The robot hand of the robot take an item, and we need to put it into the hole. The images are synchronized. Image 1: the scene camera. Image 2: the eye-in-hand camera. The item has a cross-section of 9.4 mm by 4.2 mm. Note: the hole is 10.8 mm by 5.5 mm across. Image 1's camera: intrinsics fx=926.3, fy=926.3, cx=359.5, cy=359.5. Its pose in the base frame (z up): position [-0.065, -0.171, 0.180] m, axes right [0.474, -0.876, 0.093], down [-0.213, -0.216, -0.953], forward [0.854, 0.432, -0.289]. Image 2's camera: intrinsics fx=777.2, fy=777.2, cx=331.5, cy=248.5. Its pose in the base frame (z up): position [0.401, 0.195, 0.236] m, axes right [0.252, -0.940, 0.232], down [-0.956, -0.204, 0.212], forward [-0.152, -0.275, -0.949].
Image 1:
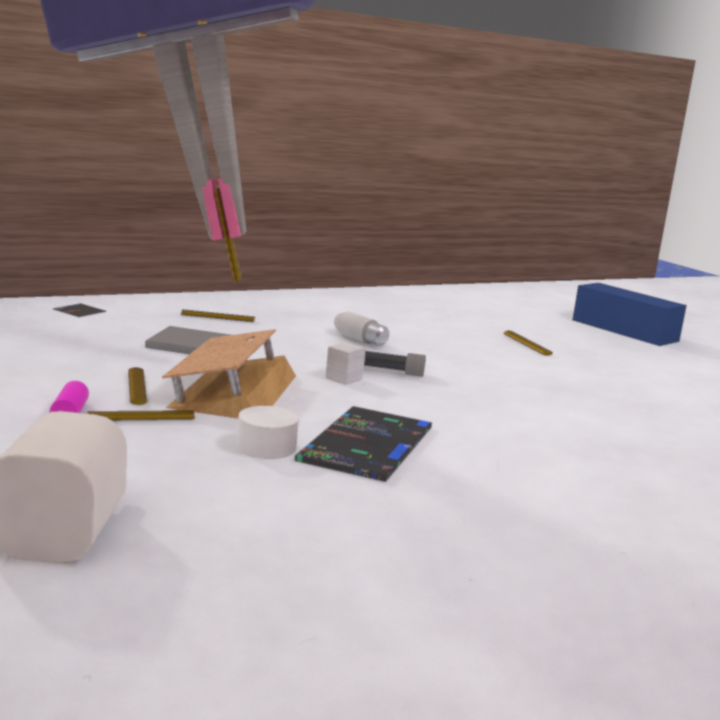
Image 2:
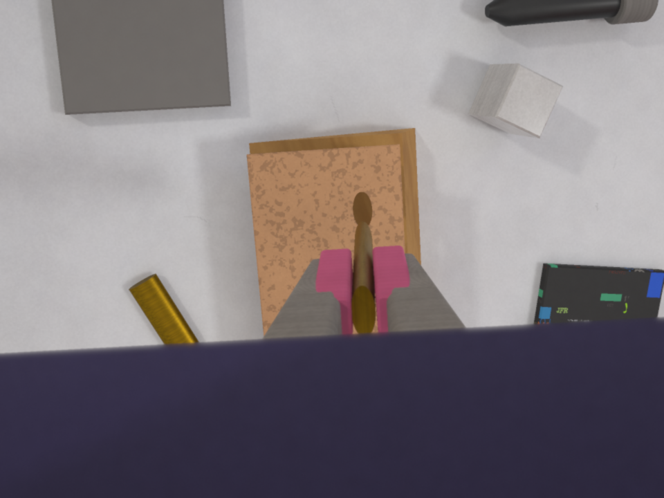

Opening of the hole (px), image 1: (250, 338)
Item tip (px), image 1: (237, 280)
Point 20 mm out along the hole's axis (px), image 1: (243, 306)
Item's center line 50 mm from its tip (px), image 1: (219, 195)
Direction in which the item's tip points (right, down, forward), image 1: [0.18, 0.95, 0.24]
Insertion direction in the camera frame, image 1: [0.17, 0.95, 0.24]
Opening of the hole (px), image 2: (362, 210)
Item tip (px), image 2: (363, 240)
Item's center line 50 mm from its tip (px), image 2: (363, 304)
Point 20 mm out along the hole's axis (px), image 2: (362, 224)
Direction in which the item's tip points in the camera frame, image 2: [0.04, -0.24, 0.97]
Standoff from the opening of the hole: 35.8 mm
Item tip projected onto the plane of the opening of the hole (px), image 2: (363, 212)
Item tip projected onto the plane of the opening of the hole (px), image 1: (250, 338)
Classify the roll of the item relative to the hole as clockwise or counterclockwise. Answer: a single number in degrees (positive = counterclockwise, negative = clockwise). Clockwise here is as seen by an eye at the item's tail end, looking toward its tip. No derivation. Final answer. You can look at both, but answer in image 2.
0
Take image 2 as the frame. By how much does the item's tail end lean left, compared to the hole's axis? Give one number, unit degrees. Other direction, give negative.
0
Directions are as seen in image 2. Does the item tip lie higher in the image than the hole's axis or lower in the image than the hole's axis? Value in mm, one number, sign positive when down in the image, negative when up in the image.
0.5
